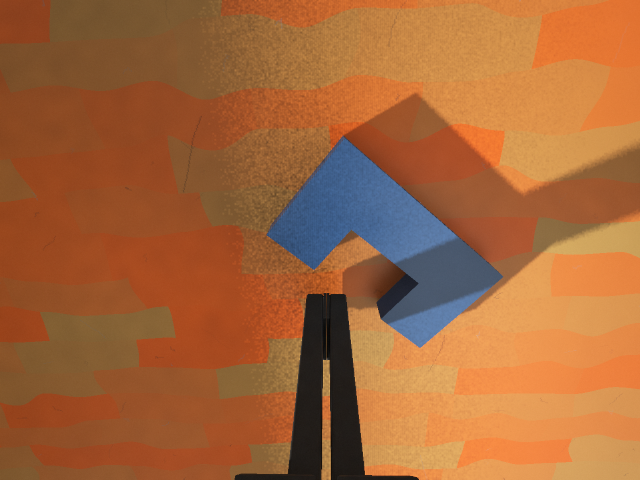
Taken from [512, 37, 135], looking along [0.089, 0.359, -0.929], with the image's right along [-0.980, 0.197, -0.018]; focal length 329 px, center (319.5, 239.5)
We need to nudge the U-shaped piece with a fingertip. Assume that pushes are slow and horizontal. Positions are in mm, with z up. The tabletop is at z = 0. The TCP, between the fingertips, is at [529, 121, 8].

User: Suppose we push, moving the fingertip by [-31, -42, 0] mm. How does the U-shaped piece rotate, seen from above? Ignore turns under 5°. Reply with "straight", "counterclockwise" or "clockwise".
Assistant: clockwise
